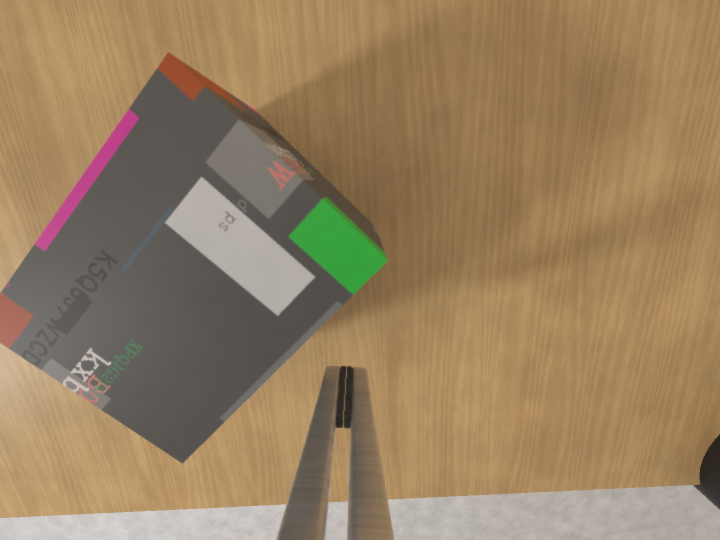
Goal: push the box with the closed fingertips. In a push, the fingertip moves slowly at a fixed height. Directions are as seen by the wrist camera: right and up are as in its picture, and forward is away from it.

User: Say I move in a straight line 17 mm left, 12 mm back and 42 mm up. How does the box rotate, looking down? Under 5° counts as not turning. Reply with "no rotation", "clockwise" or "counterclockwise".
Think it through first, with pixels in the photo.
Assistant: The push goes from [346, 371] to [301, 272].
In the photo, it goes mostly up.
The center of mass is at [223, 265]. Projected to the push's height, it's at [217, 268].
The push's line passes right of the center of mass.
Pushing up, right of the center of mass, turns it counterclockwise.
Answer: counterclockwise

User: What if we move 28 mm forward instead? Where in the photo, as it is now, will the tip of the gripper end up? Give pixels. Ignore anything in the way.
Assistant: [348, 353]

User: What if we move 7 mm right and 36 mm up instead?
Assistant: [361, 286]
